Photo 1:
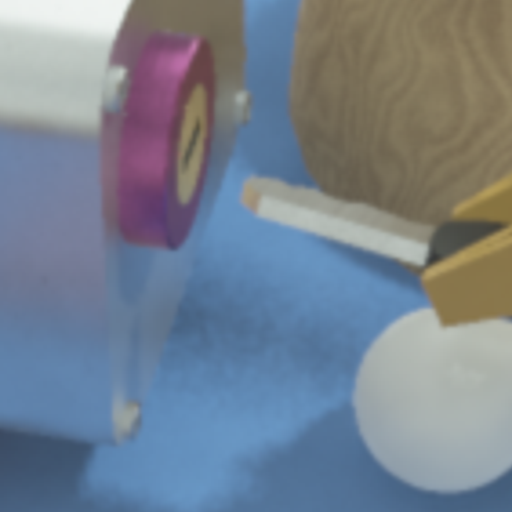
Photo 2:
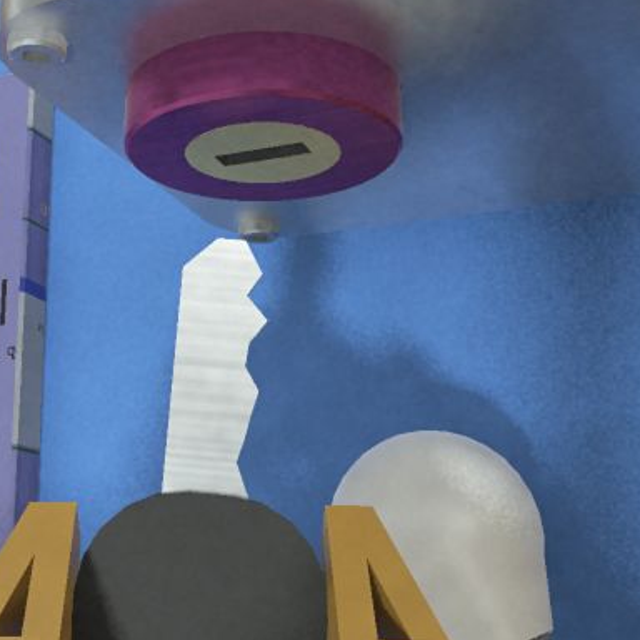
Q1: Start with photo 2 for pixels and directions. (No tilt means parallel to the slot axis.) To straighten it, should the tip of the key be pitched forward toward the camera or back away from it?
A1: The tip should be pitched back away from the camera.
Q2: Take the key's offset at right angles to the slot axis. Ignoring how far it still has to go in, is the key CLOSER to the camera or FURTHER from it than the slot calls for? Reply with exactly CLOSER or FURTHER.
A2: FURTHER
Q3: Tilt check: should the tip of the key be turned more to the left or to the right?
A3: left
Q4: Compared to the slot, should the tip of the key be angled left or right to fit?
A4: Left.
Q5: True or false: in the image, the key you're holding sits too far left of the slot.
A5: True
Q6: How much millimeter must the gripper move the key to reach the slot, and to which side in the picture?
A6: 3.0 mm to the right
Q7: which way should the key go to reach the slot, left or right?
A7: right
